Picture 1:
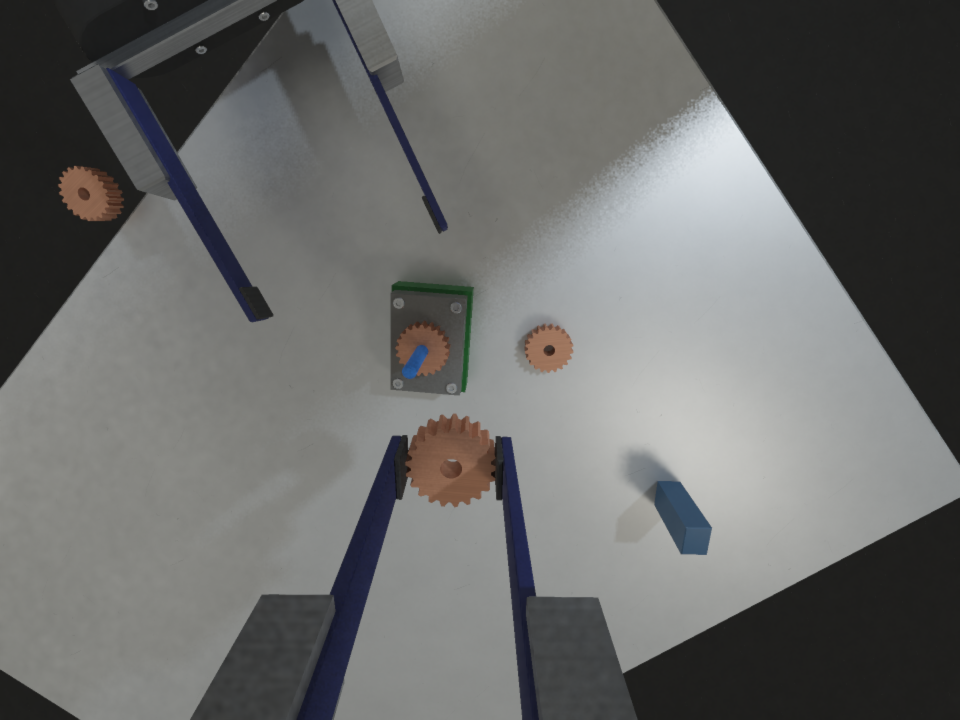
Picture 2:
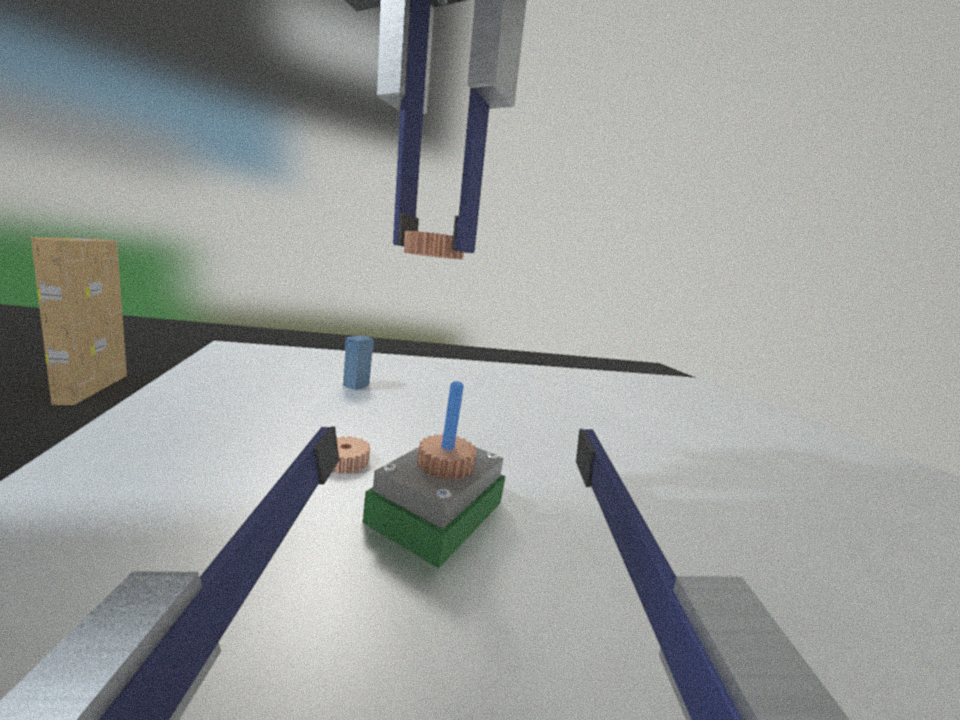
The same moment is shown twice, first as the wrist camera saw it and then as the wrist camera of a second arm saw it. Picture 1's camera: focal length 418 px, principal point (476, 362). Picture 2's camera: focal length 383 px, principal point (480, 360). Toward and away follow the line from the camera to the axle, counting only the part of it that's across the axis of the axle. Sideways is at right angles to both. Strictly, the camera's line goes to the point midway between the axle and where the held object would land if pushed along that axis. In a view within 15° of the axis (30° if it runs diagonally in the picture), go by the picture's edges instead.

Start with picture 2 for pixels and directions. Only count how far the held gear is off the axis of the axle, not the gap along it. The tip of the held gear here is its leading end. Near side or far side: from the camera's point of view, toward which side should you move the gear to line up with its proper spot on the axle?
Near side

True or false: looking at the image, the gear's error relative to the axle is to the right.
False

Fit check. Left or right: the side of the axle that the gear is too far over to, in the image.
Left

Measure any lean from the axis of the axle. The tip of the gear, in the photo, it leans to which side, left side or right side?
right

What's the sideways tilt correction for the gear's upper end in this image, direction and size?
Right, 3°
